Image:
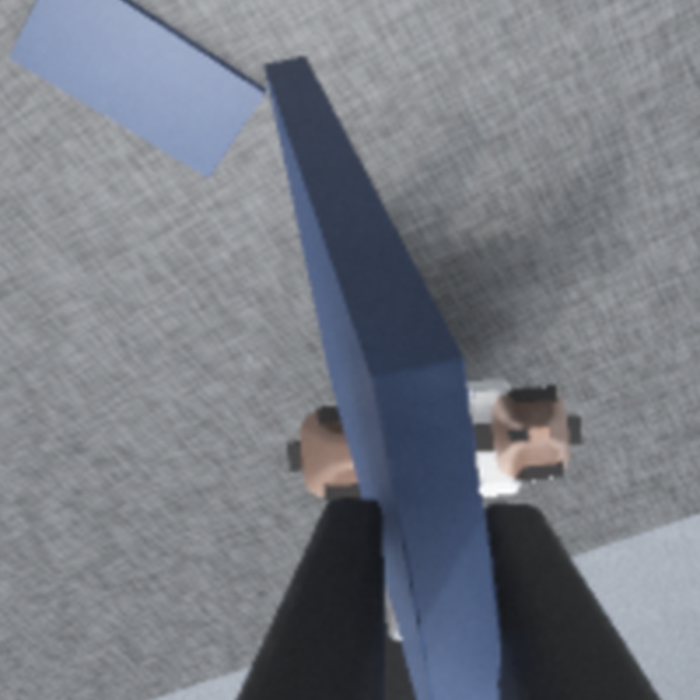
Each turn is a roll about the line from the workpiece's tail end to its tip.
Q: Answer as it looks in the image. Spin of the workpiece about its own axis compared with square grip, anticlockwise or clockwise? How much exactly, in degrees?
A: 11.7° anticlockwise
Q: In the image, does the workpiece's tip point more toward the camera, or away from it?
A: away
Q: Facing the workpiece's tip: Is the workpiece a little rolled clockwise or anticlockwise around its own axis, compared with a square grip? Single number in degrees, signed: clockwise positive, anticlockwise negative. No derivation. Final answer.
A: 11.7
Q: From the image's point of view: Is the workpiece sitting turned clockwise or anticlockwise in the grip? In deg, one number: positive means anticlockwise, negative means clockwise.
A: 11.7
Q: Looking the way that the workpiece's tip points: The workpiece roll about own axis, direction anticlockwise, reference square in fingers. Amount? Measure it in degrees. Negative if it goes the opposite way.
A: 11.7
